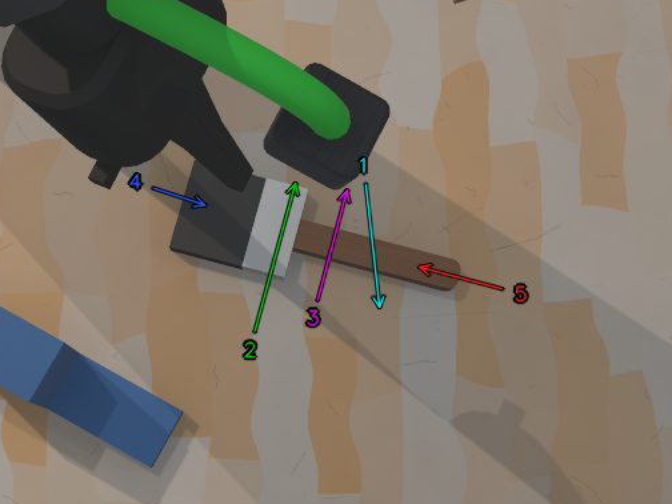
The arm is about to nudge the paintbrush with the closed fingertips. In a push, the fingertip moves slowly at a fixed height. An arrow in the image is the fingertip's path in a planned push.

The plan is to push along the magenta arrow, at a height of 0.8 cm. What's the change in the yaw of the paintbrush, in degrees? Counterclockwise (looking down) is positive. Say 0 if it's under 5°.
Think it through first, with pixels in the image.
The push goes from (317, 300) to (346, 190).
In the image, it goes mostly up.
The center of mass is at (288, 233).
The push's line passes right of the center of mass.
Pushing up, right of the center of mass, turns it counterclockwise.
Answer: 36
